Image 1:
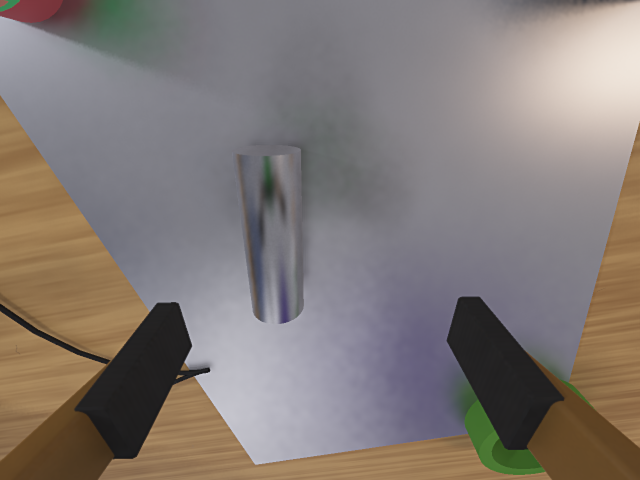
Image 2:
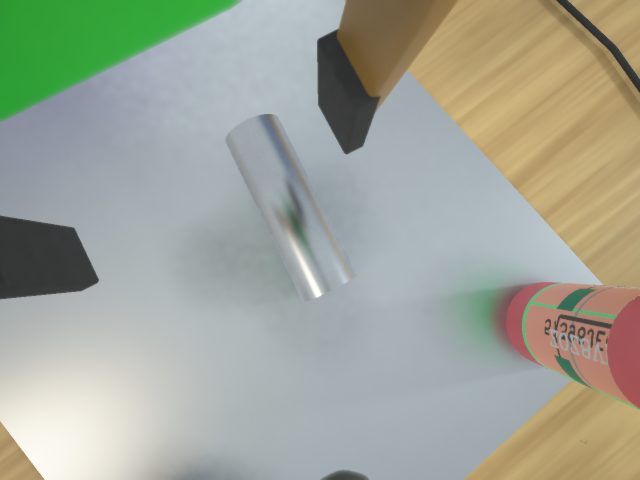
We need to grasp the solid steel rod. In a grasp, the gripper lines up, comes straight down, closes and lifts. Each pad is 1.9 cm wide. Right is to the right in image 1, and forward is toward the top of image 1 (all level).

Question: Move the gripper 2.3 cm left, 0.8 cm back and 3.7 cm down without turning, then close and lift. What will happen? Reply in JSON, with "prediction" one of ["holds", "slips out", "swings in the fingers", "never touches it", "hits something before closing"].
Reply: {"prediction": "slips out"}
